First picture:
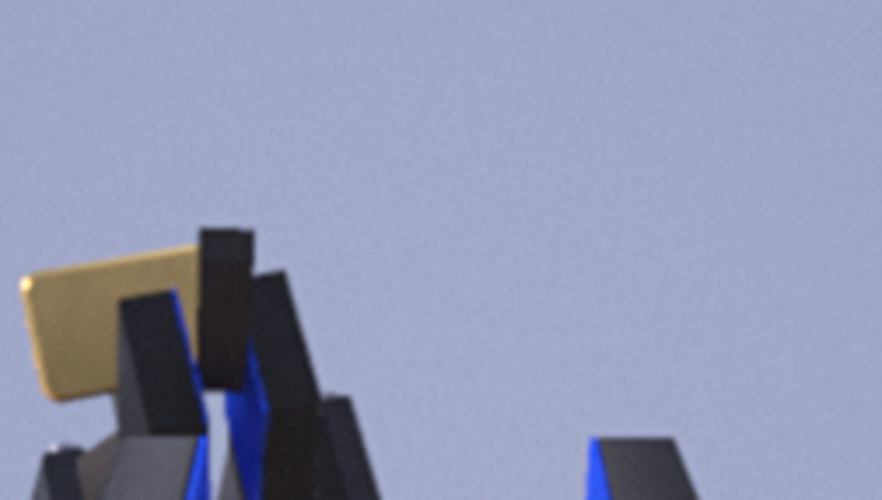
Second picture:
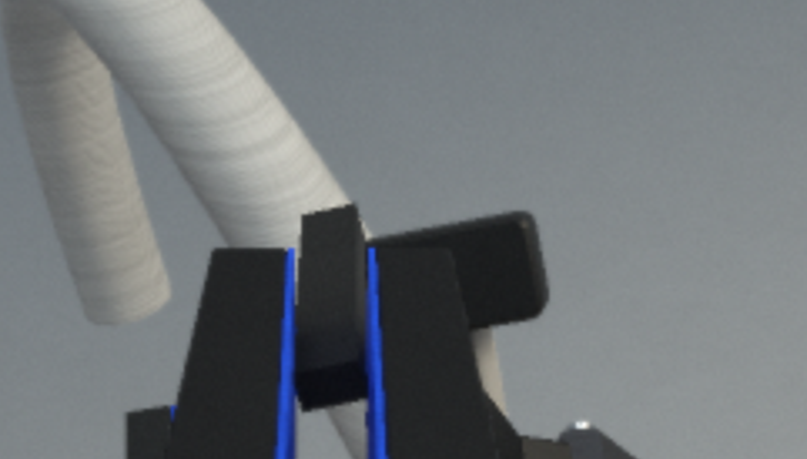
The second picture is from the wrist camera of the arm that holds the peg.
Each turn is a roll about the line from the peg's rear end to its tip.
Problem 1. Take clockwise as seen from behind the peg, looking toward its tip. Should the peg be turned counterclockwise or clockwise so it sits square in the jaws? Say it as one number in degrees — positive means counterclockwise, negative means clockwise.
-14

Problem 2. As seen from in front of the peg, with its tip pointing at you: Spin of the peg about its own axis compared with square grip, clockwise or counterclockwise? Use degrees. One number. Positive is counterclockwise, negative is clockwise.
-14

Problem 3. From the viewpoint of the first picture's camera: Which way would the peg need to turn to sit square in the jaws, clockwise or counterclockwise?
Counterclockwise

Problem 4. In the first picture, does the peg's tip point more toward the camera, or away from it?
Toward

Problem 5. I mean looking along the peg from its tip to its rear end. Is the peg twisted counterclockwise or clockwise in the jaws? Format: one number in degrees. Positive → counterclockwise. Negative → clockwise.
-14
